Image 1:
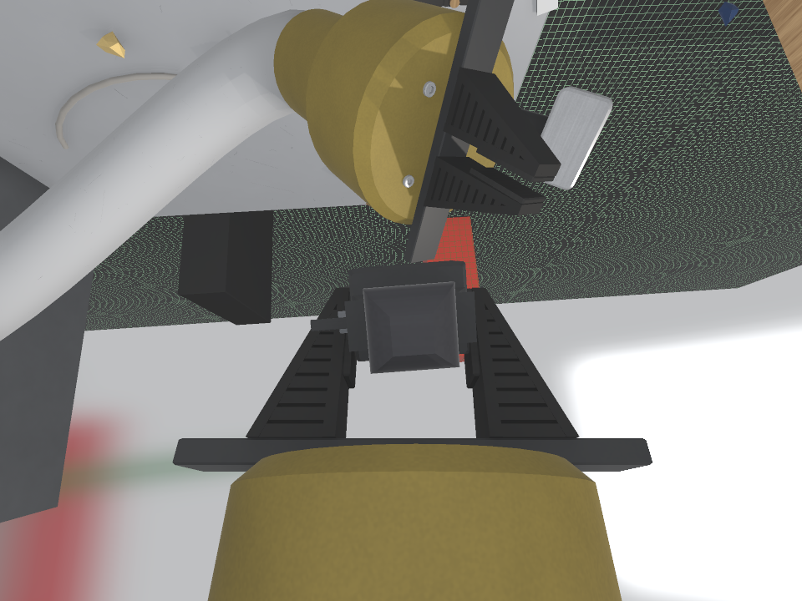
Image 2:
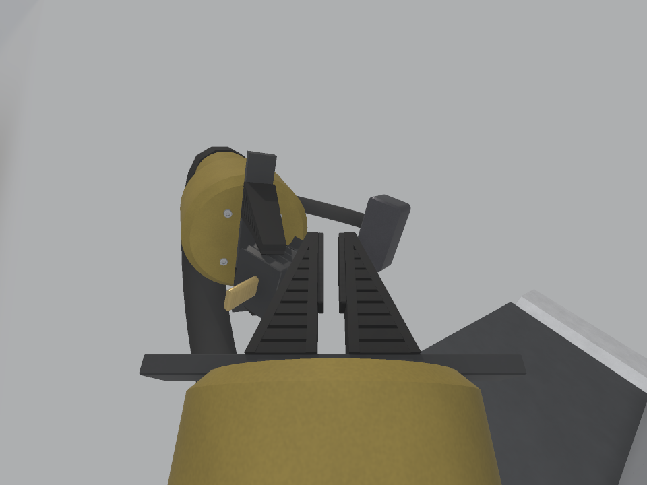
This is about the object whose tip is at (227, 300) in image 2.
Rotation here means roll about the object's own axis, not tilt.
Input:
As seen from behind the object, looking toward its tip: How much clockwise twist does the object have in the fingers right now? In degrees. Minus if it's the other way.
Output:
-4
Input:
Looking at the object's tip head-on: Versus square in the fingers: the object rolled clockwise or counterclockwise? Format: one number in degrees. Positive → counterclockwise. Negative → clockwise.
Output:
-4
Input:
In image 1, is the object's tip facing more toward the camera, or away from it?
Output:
Away
